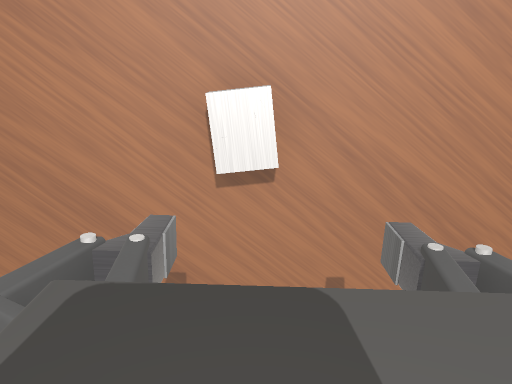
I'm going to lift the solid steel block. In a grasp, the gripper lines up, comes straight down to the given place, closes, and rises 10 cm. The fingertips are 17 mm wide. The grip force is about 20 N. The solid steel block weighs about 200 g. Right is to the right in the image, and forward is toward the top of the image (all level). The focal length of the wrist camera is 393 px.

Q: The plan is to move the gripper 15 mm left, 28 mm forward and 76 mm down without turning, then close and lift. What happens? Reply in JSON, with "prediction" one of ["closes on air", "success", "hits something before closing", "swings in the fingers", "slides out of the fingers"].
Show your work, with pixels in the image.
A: Open fingertips: (174, 134) and (319, 138)
Their height above the table: 9 mm
Way in: clear.
The fingers overlap it by 8 mm from their tips.
Width at the pads: 35 mm
Once gripped, the pads press on it about 5° from head-on.
Weight: about 200 g
Center of mass: (243, 129), 4 mm horizontally from the middle of where it's gripped
The pads can hold that.
Answer: {"prediction": "success"}
